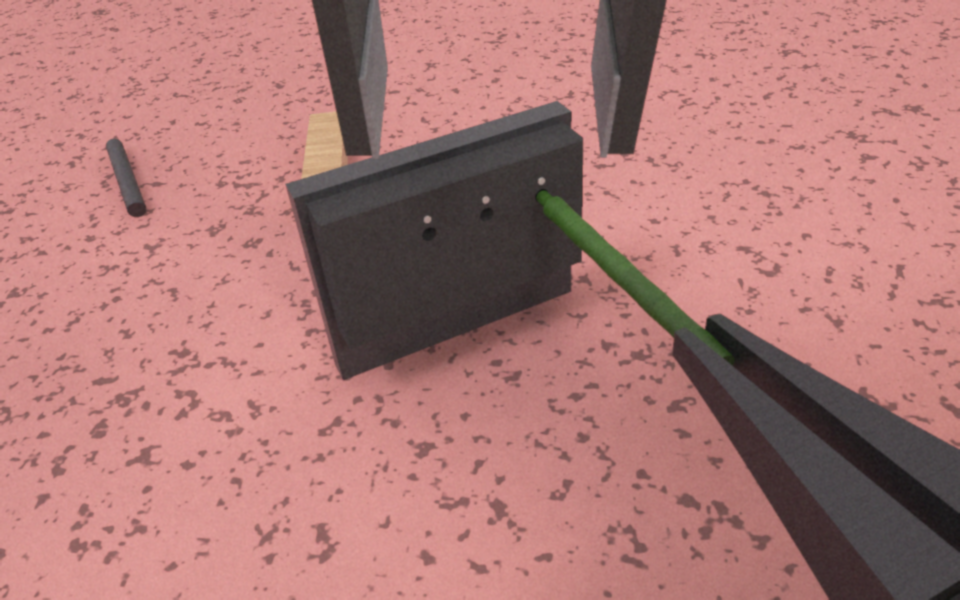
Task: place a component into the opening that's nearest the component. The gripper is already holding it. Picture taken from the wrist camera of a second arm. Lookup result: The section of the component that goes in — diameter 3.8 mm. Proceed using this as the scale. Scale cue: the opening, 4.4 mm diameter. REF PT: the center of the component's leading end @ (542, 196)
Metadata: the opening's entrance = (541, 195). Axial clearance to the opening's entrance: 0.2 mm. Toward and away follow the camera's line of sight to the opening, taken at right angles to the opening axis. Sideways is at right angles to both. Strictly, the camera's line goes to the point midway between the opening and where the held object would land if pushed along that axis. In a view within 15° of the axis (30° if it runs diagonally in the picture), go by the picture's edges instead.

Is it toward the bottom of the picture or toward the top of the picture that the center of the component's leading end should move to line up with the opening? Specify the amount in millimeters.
0.0 mm
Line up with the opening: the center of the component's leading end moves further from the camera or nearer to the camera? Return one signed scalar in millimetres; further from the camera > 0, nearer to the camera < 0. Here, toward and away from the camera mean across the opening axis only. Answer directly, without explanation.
-0.2
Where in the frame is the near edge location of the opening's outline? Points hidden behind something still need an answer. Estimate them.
(537, 191)
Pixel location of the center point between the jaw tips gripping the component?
(693, 331)
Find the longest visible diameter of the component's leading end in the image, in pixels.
13 px
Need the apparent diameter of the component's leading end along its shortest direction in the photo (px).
10 px
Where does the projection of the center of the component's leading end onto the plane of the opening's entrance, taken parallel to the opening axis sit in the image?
(541, 196)
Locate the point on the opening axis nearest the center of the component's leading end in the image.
(541, 195)
